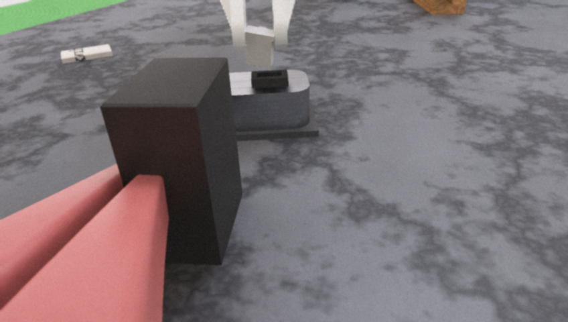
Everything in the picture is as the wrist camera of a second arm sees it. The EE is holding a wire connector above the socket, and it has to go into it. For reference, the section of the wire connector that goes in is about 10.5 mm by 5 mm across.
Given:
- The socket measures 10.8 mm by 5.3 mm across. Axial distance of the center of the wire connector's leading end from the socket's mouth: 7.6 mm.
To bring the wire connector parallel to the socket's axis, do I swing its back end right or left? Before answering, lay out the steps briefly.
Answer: Bottom at (259, 63)
10 mm back along its center line: (260, 41)
If it were straight, that would be at (258, 39)
The difference has a component of 2.2 px right
At about 2.49 px/mm, that's 2.2 / 2.49 = 0.9 mm
Its back end leans asin(0.9 / 10) = 5° that way, so its bottom points left
Answer: Left
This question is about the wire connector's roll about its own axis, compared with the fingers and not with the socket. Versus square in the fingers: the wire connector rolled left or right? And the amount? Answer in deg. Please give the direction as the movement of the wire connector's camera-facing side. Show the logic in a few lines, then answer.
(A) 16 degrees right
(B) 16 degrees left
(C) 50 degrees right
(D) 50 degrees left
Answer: Across its bottom, its midline runs from (247, 61) to (271, 65)
Square in the fingers, that would run from (247, 63) to (272, 63)
So it's rolled about 16° left
Answer: B
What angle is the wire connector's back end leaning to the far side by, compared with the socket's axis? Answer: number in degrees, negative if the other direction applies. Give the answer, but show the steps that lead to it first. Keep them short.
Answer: Bottom at (259, 63)
10 mm back along its center line: (260, 41)
If it were straight, that would be at (258, 39)
The difference has a component of 1.6 px to the near side
At about 0.67 px/mm, that's 1.6 / 0.67 = 2.4 mm
Its back end leans asin(2.4 / 10) = 14° that way, so its bottom points to the far side
Answer: -14
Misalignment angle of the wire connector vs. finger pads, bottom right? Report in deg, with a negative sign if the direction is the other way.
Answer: -5
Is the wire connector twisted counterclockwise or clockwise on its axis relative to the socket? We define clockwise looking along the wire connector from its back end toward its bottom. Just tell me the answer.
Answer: Clockwise
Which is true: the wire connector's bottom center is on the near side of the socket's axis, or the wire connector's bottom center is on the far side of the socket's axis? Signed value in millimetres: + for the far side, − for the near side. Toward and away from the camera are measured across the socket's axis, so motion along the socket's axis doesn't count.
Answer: -7.6
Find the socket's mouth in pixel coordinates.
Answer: (269, 74)
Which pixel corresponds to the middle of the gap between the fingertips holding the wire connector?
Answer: (260, 48)
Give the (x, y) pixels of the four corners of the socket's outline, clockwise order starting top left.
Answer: (257, 73), (281, 71), (281, 75), (257, 77)
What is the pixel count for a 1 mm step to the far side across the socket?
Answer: 0.8
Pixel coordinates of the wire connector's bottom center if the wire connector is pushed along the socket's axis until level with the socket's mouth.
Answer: (260, 80)
